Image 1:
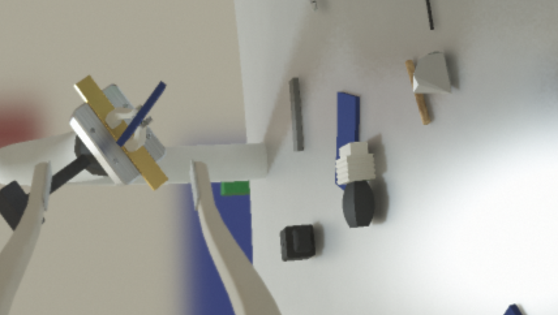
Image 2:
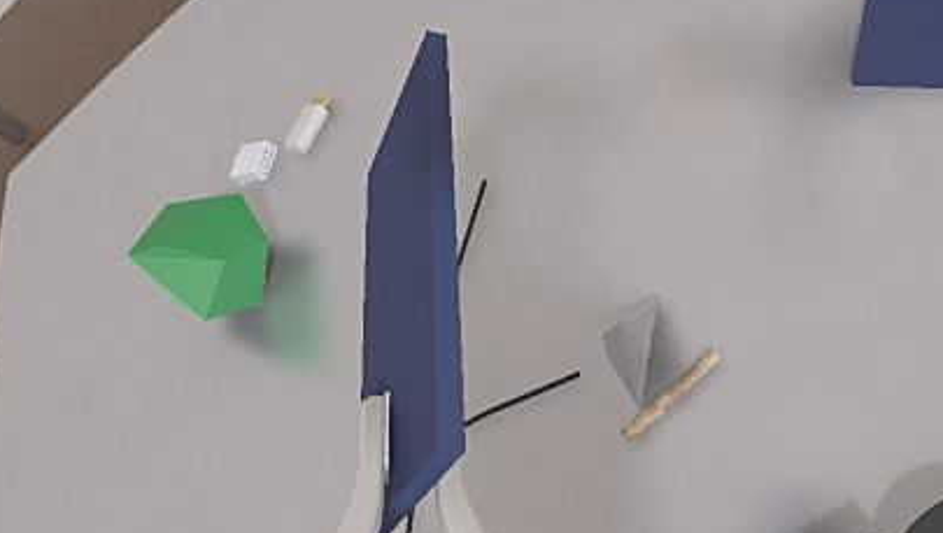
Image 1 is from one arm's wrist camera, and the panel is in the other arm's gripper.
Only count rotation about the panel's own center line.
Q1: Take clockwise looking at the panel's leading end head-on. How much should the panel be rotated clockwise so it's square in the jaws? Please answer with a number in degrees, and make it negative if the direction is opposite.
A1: 16.9
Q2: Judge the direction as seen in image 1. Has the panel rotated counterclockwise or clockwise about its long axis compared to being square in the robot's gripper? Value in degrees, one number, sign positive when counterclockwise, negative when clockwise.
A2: 16.9
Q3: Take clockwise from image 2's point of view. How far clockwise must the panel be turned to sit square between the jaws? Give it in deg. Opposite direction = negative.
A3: -16.9
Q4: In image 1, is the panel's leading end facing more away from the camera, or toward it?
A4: Toward
